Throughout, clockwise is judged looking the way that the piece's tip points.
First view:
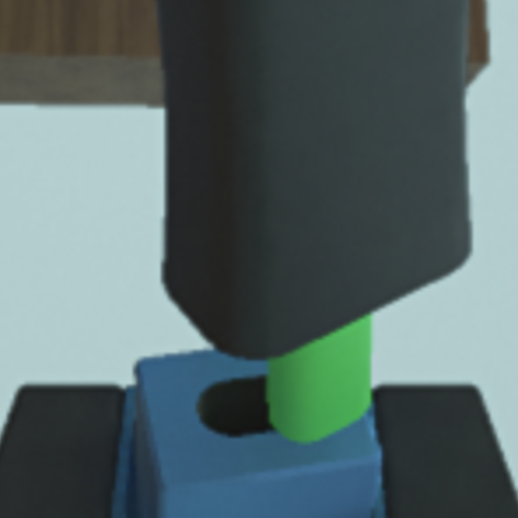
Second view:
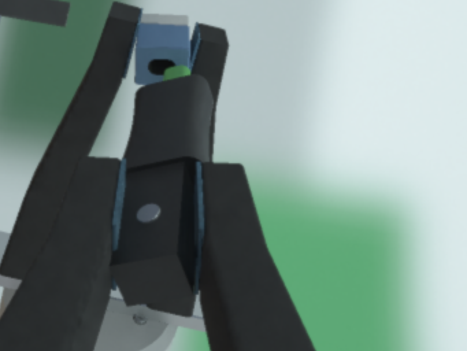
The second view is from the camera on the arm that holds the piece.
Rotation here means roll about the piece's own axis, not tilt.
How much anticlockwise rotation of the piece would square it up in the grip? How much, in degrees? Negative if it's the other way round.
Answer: -20
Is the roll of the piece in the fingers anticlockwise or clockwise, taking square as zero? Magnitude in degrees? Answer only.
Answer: Anticlockwise, 20°
